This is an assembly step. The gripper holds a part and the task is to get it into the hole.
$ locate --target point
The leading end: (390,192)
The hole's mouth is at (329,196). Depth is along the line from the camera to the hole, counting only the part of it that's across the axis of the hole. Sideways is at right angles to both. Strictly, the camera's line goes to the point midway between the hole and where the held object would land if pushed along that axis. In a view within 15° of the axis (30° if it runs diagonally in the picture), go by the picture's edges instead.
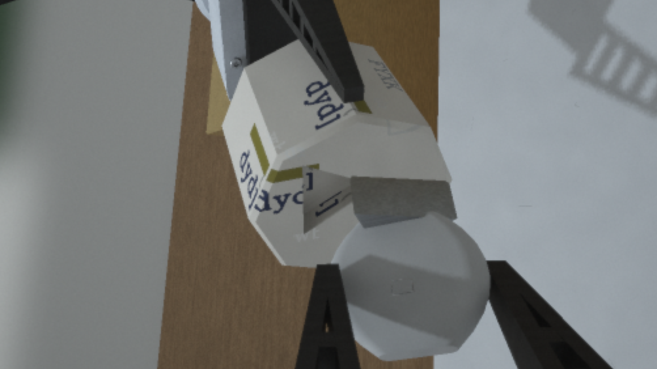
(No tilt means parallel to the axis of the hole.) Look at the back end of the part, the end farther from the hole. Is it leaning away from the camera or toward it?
Away
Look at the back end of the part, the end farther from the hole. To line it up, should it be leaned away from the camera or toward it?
Toward it
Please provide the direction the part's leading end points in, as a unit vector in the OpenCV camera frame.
[-0.01, -0.77, 0.63]
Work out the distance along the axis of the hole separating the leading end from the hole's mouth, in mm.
19.9
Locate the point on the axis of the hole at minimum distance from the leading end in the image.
(354,253)
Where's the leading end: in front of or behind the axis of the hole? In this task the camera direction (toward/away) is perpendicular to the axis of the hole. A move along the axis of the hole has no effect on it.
In front
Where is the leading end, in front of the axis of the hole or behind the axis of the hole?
In front
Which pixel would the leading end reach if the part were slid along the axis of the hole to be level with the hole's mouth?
(360,137)
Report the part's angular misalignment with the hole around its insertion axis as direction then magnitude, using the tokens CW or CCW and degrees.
CCW 22
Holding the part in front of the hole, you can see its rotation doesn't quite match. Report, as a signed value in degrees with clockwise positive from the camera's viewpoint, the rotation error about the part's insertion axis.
-22 degrees
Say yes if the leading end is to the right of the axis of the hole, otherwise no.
Yes
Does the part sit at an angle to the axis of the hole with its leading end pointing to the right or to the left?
Right
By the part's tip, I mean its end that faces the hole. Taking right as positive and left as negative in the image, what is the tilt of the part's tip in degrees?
17°
